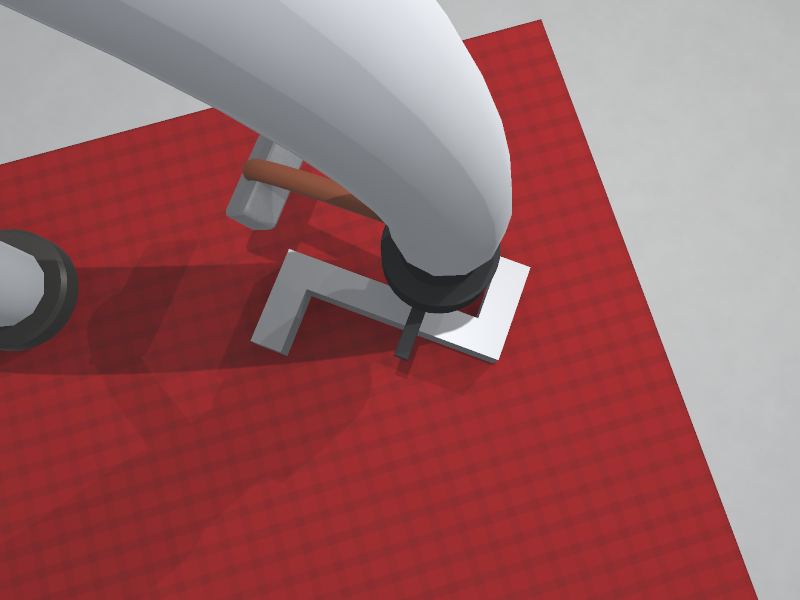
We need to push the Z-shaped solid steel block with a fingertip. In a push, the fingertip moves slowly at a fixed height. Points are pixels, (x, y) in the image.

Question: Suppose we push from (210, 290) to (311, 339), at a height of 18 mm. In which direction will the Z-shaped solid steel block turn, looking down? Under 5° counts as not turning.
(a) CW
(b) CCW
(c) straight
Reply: b
